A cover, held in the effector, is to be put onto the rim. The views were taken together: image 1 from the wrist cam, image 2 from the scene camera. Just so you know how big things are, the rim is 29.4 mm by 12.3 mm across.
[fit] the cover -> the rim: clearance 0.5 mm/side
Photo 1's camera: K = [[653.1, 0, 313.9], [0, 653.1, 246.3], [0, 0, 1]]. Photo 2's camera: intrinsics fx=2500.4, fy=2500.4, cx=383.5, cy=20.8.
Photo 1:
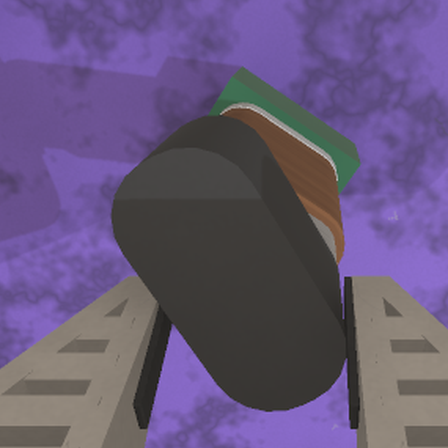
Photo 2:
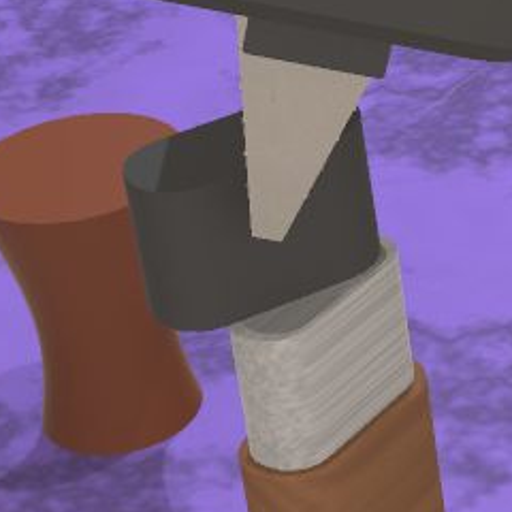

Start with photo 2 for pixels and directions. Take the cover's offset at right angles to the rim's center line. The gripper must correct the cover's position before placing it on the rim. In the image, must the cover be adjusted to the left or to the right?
To the right

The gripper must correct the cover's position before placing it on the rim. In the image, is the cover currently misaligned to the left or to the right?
To the left

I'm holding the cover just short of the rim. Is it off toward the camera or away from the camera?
It's off away from the camera.

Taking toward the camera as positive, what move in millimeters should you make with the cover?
1.8 mm

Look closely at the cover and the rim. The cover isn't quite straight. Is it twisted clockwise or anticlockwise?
clockwise

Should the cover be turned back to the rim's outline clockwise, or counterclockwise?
counterclockwise

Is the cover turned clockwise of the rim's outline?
Yes.

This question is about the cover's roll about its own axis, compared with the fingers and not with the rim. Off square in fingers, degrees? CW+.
-30°

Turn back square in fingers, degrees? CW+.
+30°
